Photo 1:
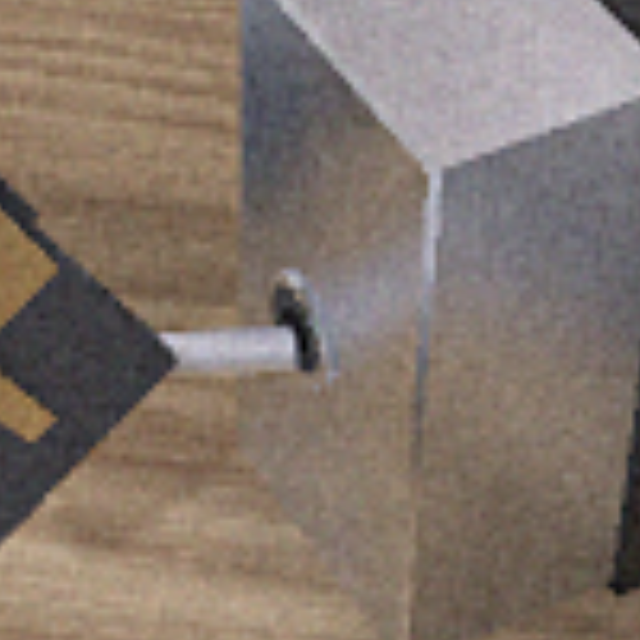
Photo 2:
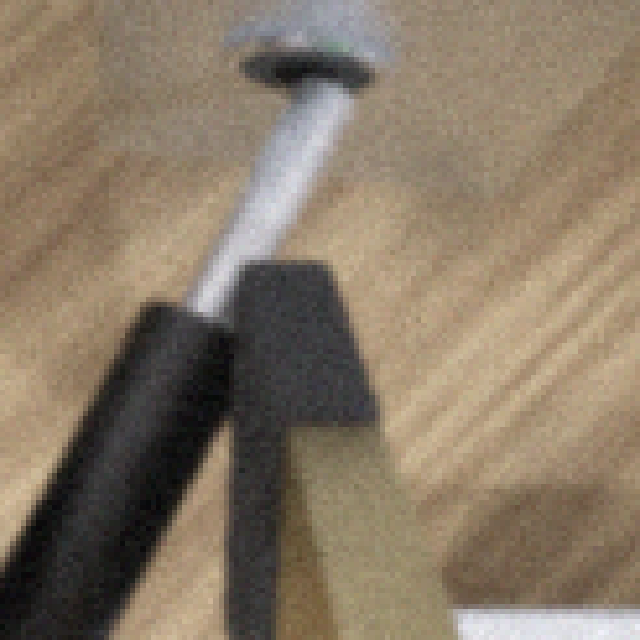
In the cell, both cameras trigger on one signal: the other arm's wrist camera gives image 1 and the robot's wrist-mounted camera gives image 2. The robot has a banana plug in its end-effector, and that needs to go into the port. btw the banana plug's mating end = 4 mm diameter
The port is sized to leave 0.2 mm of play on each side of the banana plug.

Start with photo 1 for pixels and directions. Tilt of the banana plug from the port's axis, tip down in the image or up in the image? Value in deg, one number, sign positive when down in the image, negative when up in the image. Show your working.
Tip at (297, 348)
10 mm back along its center line: (187, 353)
If it were straight, that would be at (199, 385)
The difference has a component of 34.6 px up in the image
At about 11.25 px/mm, that's 34.6 / 11.25 = 3.1 mm
Its rear end leans asin(3.1 / 10) = 18° that way, so its tip points down in the image
So: +18

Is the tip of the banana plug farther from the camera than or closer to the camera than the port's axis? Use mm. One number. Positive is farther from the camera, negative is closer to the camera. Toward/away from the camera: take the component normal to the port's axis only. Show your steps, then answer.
Photo 1: tip at (297, 348), port at (295, 330)
Photo 2: tip at (331, 88), port at (306, 72)
Let g be the gap along the axis, d the offset away from photo 1's camera, and s the offset downward in photo 1
s ≈ 1.6 mm
In photo 1 it looks 0.3 mm out along the axis: 0.93 g + 0.36 d = 0.3
In photo 2 it looks 1.7 mm across the axis (right is positive): -0.72 d + 0.7 s = 1.7
Solving: g = 0.6 mm, d = -0.8 mm
So: -0.8

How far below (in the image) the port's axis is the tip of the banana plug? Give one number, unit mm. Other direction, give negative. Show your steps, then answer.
Tip at (297, 348), port at (295, 330)
Gap along the axis ≈ 0.7 mm
Pushed straight in, it lands at (304, 346)
Its miss has a component of 18.1 px down in the image
Scale that way ≈ 11.14 px/mm
Offset = 18.1 / 11.14 = 1.6 mm
So: +1.6

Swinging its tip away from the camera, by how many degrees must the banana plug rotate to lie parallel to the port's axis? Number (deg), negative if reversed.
+12
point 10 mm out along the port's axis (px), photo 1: (196, 367)
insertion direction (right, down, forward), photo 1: [0.89, -0.33, 0.32]
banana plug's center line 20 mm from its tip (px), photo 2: (185, 360)
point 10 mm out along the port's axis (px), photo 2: (288, 226)
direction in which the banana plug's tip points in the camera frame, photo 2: [0.47, -0.87, 0.16]
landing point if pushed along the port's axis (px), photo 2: (332, 78)

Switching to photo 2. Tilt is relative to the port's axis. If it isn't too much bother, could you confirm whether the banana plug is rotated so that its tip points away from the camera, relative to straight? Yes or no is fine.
Yes
